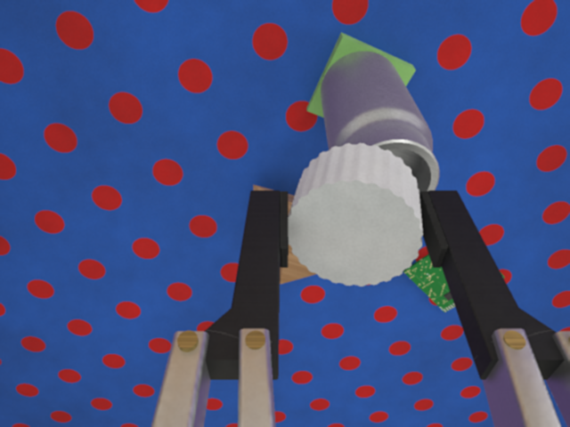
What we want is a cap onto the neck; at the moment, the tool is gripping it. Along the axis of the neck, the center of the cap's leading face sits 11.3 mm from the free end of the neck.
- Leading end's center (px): [356, 196]
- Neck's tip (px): [391, 183]
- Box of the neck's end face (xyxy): [345, 142, 437, 218]
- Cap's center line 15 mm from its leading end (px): [353, 223]
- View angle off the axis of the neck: 36°
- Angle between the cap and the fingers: 13°
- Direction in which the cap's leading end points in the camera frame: [0.19, -0.59, 0.79]
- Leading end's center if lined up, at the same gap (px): [397, 201]
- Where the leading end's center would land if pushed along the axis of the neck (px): [352, 178]

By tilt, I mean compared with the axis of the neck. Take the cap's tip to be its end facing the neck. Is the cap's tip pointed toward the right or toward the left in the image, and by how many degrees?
Toward the right, 10°

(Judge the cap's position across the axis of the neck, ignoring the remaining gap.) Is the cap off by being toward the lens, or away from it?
Toward the lens, 6.6 mm.

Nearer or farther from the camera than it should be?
nearer

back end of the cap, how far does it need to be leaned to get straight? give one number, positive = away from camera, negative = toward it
+5°

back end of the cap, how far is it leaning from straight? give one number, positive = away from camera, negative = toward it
-5°
